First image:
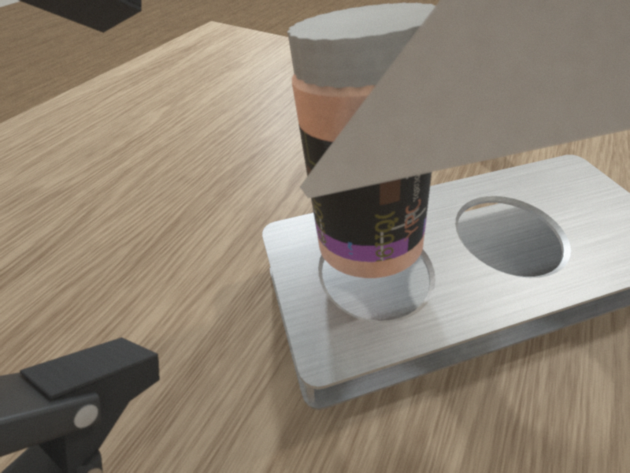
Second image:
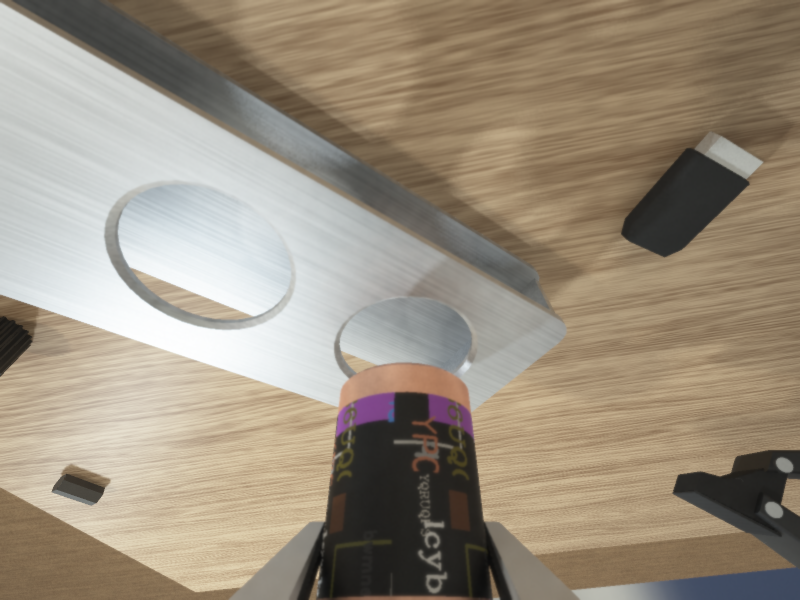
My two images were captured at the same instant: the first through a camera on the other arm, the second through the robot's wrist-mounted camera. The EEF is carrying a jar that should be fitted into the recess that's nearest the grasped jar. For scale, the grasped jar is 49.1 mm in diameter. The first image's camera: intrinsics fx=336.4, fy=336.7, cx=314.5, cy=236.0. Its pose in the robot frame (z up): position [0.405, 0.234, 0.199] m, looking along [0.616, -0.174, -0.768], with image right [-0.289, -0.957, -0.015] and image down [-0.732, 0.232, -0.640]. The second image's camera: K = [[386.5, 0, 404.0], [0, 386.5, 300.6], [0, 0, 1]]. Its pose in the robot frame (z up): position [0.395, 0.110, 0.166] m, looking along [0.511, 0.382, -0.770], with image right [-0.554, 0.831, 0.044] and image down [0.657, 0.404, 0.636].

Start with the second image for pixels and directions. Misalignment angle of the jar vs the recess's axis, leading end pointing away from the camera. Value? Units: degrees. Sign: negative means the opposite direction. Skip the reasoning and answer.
-10
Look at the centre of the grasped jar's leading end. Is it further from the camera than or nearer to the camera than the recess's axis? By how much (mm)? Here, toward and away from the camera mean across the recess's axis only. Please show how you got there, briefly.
The second image: leading end at (404, 392), recess at (406, 352)
The first image: leading end at (369, 242), recess at (375, 269)
Let g be the gap along the axis, d the offset away from the second image's camera, and s the offset to the right in the second image
s ≈ -1.7 mm
In the second image it looks 15.5 mm out along the axis: 0.73 g + 0.68 d = 15.5
In the first image it looks -5.4 mm across the axis (right is positive): -0.94 d - 0.35 s = -5.4
Solving: g = 15.3 mm, d = 6.4 mm
=> Further, 6.4 mm
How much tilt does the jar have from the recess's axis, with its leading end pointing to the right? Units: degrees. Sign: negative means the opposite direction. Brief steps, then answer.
Leading end at (404, 392)
50 mm back along its center line: (404, 543)
If it were straight, that would be at (412, 534)
The difference has a component of 8.6 px to the left
At about 3.37 px/mm, that's 8.6 / 3.37 = 2.6 mm
Its rear end leans asin(2.6 / 50) = 3° that way, so its leading end points to the right
=> 3
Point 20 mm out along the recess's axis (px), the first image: (381, 244)
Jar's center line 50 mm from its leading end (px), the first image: (367, 146)
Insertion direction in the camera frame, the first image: [0.02, 0.64, 0.77]
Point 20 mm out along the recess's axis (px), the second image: (408, 392)
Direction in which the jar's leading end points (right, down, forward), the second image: [0.00, -0.77, 0.64]
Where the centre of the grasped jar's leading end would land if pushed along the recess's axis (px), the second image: (402, 362)
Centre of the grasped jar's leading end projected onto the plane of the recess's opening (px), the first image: (366, 260)
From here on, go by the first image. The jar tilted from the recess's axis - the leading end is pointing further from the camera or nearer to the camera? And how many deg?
Nearer, 7 degrees
